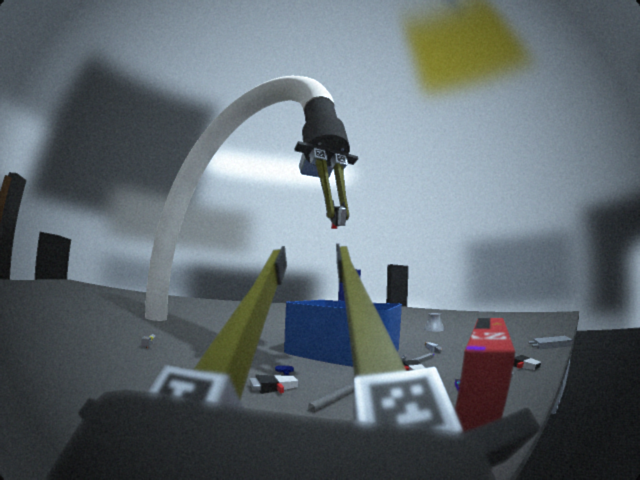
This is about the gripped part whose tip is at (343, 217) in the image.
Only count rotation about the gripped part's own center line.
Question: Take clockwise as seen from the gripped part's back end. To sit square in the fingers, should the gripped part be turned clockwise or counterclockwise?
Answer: counterclockwise

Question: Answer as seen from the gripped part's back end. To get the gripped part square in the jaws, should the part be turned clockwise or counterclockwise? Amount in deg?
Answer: 9° counterclockwise
